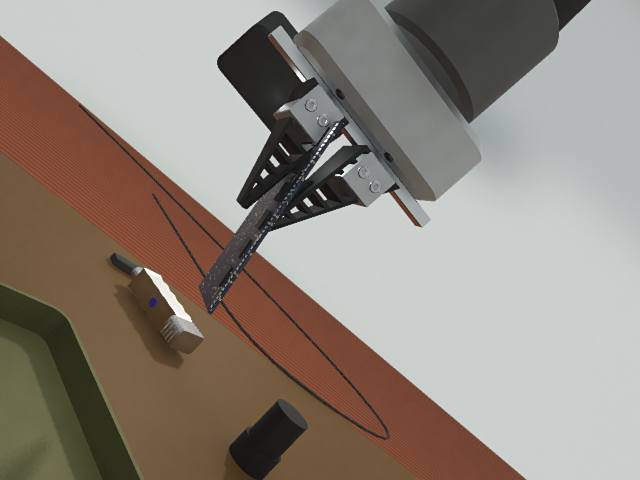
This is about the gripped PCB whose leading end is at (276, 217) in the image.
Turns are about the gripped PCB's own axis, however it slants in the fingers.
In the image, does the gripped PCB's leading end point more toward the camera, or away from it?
toward
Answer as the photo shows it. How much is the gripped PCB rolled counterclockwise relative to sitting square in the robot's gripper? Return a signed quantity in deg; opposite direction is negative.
15.1
